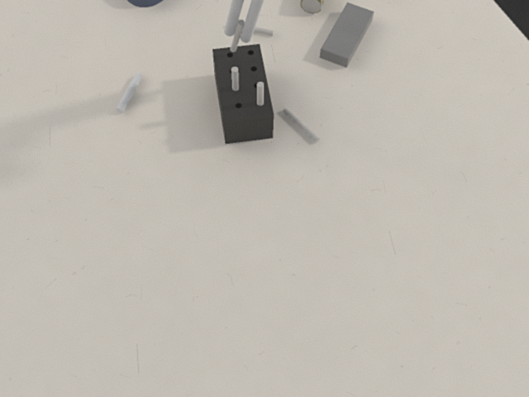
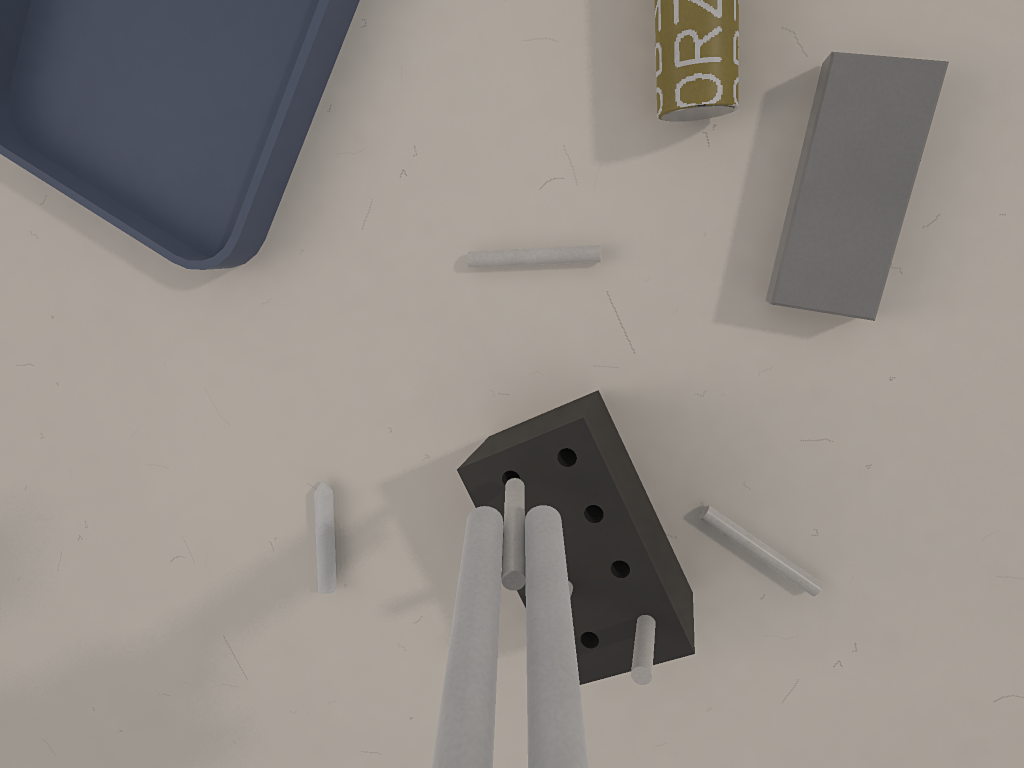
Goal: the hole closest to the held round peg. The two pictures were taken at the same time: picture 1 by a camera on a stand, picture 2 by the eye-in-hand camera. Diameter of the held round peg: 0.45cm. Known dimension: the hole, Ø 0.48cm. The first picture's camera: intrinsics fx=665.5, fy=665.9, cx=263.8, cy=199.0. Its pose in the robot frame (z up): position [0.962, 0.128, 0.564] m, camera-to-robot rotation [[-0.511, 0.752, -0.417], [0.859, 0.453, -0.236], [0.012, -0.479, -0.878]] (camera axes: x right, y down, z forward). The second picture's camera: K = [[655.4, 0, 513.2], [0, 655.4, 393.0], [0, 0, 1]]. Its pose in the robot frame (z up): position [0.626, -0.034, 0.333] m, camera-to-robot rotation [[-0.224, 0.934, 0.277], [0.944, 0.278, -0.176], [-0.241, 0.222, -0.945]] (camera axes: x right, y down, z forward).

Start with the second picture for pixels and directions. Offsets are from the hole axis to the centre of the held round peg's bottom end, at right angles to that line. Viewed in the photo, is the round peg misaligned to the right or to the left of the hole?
Right

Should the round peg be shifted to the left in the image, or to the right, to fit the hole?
It should be shifted to the left.

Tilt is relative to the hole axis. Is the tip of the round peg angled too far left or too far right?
Too far left

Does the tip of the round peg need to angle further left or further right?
Further right

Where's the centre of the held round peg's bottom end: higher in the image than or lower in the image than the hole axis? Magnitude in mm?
higher, 1 mm

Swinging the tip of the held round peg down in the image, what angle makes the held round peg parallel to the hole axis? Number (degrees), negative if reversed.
7
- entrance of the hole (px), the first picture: [229, 55]
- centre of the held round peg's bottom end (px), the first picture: [233, 49]
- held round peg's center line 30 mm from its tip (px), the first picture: [239, 27]
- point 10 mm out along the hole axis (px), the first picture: [229, 45]
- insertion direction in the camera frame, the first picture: [-0.01, 0.48, 0.88]
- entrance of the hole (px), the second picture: [511, 479]
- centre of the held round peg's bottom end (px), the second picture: [514, 486]
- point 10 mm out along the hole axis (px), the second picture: [500, 494]
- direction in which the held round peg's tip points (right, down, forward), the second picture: [0.01, -0.35, 0.94]
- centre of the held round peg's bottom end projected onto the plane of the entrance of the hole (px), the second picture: [521, 477]
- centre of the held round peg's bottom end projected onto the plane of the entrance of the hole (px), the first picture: [233, 55]

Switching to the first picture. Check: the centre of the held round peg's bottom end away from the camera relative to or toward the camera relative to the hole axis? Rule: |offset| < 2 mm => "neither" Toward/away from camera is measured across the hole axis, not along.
neither
